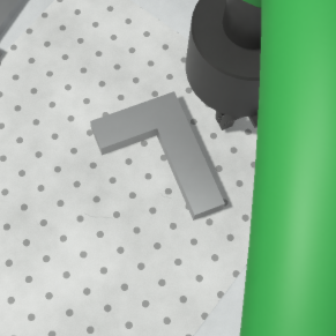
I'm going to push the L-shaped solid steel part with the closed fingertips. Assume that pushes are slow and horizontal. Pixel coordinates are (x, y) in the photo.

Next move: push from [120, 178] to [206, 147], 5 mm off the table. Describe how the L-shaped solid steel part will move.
It slides, and turns counterclockwise by about 20° (seen from above).
